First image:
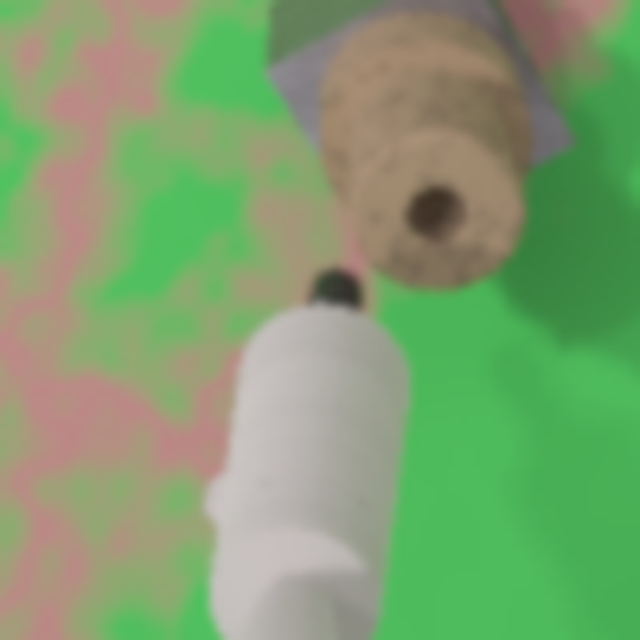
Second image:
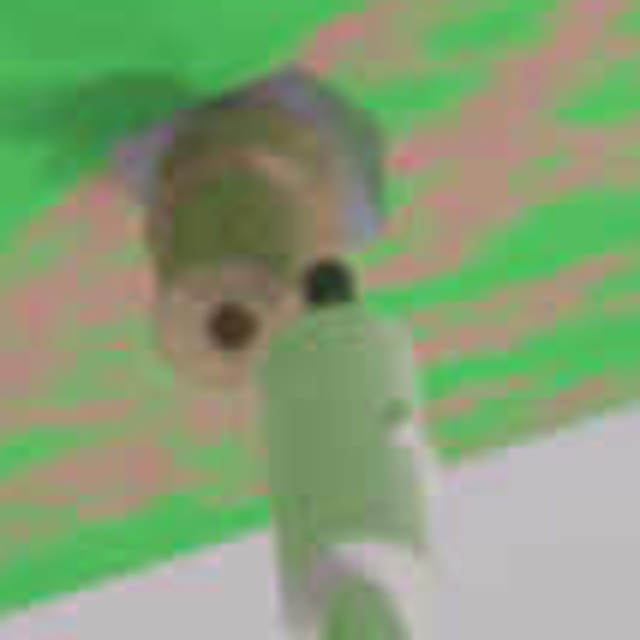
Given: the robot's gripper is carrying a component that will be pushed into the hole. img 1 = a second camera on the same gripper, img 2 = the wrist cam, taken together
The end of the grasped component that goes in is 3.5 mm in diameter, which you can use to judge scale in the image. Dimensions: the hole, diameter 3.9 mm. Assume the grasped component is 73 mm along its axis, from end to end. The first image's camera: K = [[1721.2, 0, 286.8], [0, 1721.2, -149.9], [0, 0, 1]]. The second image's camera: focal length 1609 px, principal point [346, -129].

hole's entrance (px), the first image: [437, 215]
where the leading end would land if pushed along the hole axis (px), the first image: [337, 287]
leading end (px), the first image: [337, 290]
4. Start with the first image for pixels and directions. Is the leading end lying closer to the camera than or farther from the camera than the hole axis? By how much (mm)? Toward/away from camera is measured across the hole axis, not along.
farther, 4 mm
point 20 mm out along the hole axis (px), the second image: [202, 532]
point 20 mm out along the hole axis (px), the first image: [462, 377]
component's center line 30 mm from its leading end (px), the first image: [295, 598]
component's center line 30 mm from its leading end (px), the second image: [360, 600]
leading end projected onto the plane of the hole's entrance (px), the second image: [327, 275]
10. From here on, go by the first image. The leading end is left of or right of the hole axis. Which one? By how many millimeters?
left, 7 mm
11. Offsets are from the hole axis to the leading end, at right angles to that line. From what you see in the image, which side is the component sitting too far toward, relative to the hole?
The left
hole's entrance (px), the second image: [229, 328]
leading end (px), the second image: [327, 279]
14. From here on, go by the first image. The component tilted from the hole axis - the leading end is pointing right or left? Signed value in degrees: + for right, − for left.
5
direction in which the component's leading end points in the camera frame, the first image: [0.10, -0.25, 0.96]
